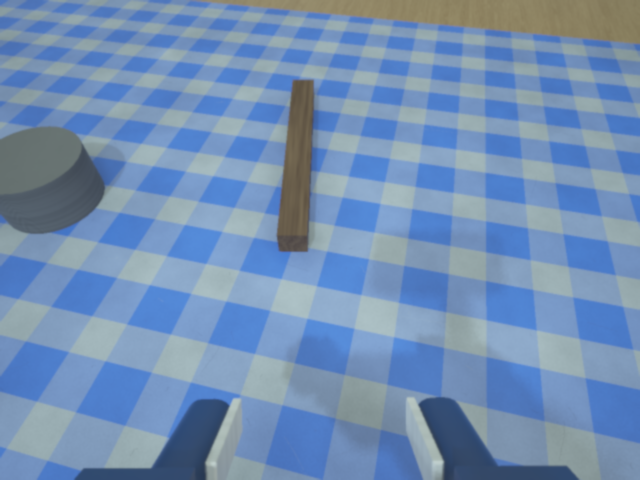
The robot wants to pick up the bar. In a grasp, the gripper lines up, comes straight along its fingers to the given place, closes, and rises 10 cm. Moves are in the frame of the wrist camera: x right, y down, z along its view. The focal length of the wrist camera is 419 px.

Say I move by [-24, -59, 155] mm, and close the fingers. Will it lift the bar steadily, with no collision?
Yes.

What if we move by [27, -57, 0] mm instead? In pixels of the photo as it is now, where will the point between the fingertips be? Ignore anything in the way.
[415, 220]

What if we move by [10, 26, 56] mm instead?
[345, 420]

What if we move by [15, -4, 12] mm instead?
[369, 387]

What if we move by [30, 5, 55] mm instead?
[393, 371]
